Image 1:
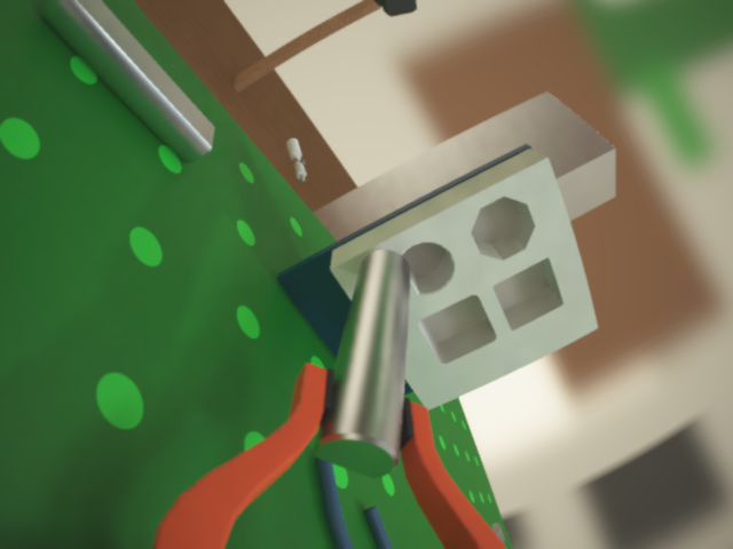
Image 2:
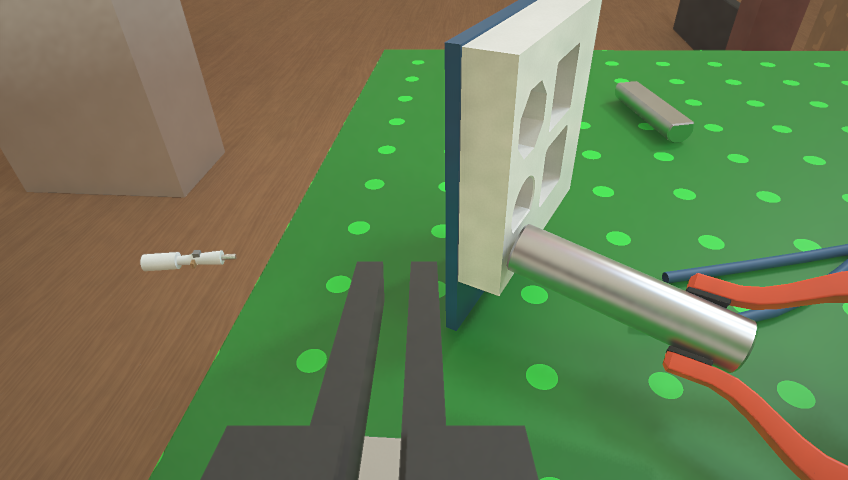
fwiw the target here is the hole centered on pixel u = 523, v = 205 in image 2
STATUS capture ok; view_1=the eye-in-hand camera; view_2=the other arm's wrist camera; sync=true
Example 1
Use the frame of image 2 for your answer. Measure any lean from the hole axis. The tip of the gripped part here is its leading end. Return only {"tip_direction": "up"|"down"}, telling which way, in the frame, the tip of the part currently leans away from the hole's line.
{"tip_direction": "up"}
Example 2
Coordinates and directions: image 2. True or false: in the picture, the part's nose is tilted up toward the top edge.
True
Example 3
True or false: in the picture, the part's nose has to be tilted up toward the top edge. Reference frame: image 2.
False
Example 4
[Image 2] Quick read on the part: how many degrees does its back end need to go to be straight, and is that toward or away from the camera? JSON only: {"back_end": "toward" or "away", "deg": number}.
{"back_end": "toward", "deg": 6}
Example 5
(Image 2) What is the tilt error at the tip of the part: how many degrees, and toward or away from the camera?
6° toward the camera
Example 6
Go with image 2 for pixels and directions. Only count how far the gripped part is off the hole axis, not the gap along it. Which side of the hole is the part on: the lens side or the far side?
the far side
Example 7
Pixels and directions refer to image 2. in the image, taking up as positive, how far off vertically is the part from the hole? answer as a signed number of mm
-18.7 mm
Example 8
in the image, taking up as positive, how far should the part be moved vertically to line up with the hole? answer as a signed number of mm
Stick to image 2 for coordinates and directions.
+18.7 mm
